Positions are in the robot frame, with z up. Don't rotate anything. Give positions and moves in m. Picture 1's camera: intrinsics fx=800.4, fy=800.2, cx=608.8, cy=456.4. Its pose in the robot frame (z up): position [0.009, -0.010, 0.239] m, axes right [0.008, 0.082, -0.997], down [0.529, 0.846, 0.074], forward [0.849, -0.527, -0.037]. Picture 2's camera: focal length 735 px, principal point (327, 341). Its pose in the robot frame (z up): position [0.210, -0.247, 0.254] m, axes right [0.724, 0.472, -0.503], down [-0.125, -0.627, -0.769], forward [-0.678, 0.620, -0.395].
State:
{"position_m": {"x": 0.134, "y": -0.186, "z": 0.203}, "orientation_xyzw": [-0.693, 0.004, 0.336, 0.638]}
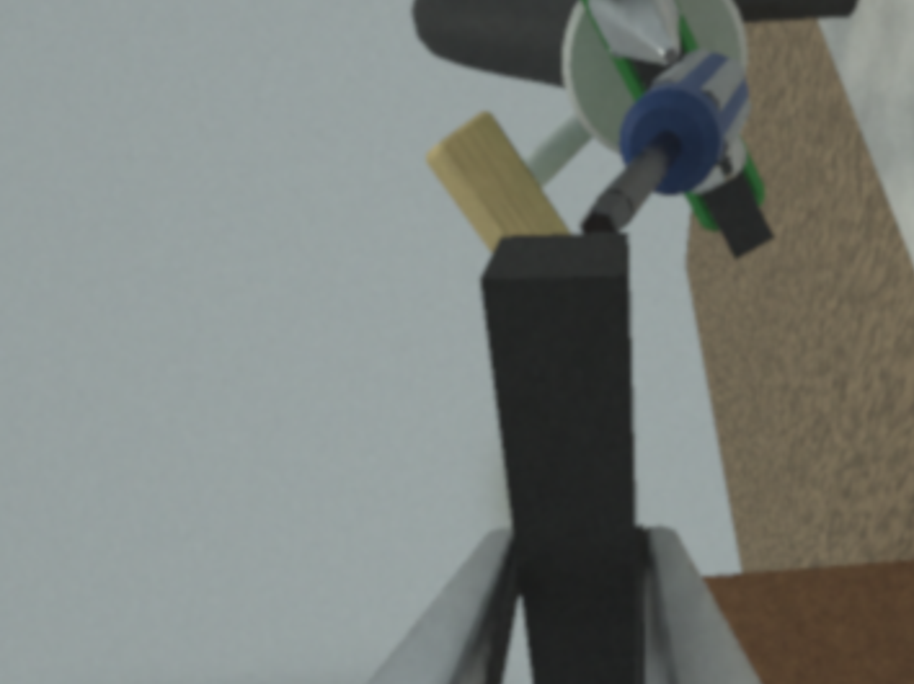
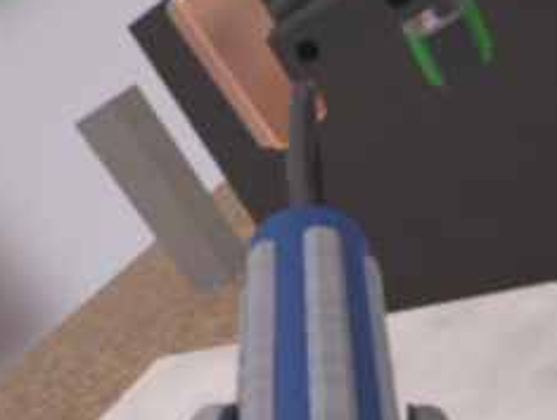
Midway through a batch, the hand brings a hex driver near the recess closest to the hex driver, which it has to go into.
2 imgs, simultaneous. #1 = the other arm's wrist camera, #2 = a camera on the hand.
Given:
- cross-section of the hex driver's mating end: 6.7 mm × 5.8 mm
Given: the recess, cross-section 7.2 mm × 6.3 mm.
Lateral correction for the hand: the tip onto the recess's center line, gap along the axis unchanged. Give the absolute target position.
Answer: {"x": 0.134, "y": -0.186, "z": 0.205}
